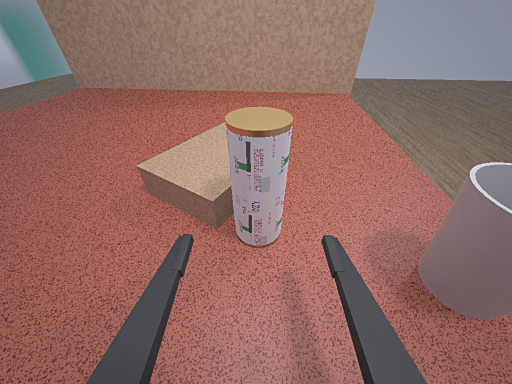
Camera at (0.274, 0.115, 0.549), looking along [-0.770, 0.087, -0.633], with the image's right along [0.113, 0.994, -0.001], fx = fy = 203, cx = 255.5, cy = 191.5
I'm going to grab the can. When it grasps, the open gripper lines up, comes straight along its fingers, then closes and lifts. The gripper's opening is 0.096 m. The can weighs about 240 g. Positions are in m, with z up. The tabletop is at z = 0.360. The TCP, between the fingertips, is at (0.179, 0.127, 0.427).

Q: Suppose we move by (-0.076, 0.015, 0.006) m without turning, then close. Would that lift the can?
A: Yes
